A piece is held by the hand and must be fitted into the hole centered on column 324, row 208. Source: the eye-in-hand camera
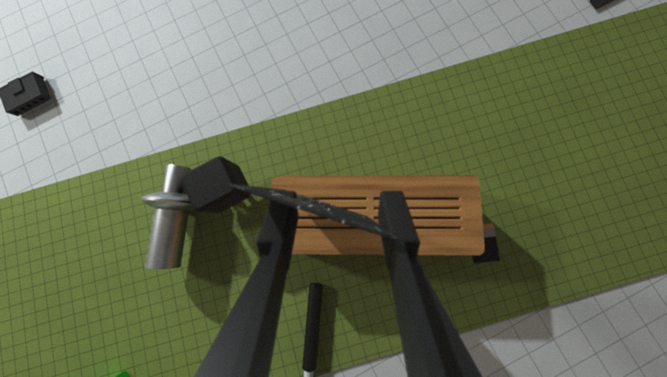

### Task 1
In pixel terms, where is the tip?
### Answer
(325, 203)
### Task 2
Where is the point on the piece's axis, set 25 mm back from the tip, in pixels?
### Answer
(323, 204)
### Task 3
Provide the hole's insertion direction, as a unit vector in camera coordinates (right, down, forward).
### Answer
[0.04, 0.15, 0.99]
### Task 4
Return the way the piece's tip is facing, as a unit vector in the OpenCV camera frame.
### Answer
[0.00, 0.04, 1.00]
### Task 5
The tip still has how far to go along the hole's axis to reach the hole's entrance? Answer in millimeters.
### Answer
Hard to tell when looking along the axis: about 4 to 23 mm. A side view would help.
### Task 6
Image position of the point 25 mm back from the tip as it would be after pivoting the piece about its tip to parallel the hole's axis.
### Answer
(321, 199)
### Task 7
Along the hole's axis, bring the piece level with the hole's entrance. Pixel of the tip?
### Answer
(326, 204)
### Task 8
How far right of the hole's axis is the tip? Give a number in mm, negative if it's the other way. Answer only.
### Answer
1
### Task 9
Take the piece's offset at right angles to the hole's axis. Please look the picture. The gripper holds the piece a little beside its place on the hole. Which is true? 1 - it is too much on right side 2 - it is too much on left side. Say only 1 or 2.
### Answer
1
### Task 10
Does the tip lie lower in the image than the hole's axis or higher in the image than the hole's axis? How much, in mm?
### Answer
3 mm higher
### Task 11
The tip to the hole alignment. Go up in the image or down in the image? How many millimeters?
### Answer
3 mm down
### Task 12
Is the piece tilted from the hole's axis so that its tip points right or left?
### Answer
left
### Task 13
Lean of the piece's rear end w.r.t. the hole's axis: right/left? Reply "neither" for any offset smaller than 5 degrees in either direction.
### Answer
neither
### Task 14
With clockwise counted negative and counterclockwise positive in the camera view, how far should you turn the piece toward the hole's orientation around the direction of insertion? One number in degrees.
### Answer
+18°
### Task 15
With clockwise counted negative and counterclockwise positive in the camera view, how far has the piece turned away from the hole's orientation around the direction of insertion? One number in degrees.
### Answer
-18°
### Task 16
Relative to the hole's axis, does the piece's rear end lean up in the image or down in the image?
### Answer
down
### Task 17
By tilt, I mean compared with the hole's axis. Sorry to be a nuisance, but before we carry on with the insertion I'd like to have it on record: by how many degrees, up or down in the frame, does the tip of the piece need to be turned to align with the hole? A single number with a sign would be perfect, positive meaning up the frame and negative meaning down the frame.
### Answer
-6°
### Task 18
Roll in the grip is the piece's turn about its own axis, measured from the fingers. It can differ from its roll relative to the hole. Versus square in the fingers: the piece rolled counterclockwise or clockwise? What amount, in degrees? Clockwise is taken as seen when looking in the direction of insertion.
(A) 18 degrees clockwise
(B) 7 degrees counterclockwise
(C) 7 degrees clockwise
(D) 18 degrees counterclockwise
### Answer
A
